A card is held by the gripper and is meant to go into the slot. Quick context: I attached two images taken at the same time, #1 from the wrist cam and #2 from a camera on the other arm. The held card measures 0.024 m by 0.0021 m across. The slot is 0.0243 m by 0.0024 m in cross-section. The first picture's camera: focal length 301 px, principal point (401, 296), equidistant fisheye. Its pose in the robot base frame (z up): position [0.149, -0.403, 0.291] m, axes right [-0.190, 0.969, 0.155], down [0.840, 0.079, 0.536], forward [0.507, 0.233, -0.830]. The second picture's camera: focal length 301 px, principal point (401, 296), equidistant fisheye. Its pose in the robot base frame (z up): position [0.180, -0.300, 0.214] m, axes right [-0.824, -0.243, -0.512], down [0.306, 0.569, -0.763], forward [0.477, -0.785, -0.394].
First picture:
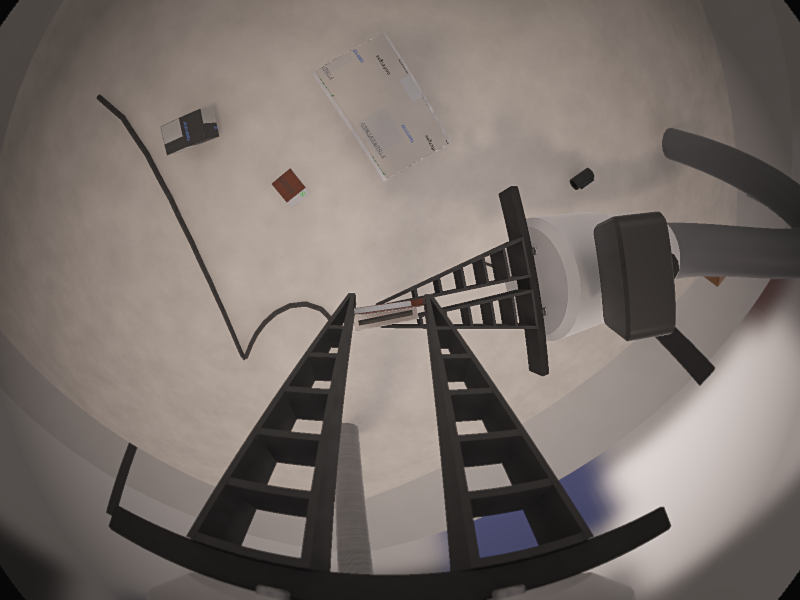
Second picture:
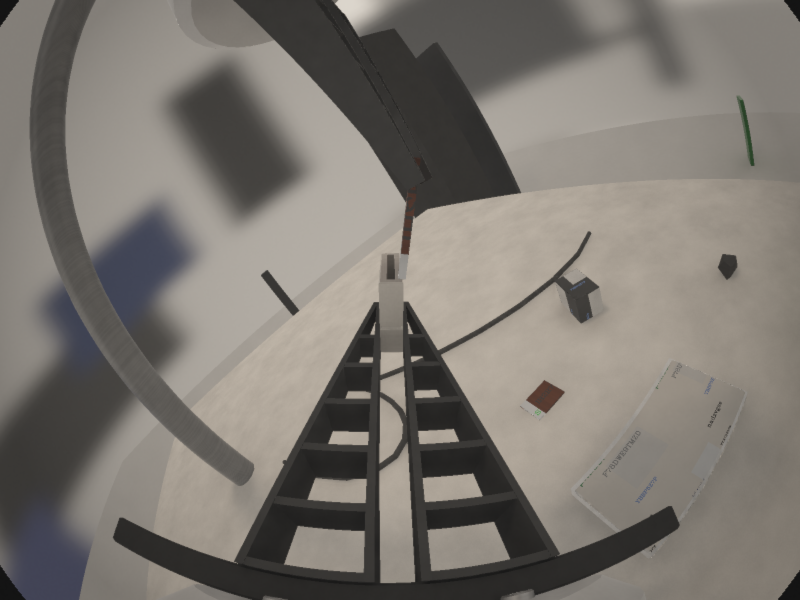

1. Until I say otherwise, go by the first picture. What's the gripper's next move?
Swing the card's back end 6 degrees toward the bottom of the picture, pivoting on its leading end. Turn it 3 degrees counterclockwise, as seen from its back end. Shift the card 2.7 mm left and 4.2 mm toward the bottom of the picture. Then push it straight in.

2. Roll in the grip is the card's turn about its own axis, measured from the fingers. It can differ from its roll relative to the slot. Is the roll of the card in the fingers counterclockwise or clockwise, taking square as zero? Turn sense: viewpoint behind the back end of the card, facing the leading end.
Counterclockwise
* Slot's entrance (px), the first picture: (385, 317)
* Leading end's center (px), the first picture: (391, 308)
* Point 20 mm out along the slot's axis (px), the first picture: (384, 323)
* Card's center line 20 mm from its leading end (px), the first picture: (390, 307)
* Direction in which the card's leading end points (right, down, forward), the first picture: [-0.01, 0.06, 1.00]
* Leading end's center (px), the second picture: (402, 265)
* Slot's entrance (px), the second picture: (390, 265)
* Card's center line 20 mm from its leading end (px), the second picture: (410, 200)
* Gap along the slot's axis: 1.1 mm
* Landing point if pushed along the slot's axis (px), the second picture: (402, 269)
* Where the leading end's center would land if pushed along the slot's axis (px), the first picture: (391, 308)

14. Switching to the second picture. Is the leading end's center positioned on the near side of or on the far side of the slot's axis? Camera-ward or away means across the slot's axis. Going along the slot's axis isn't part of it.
Near side
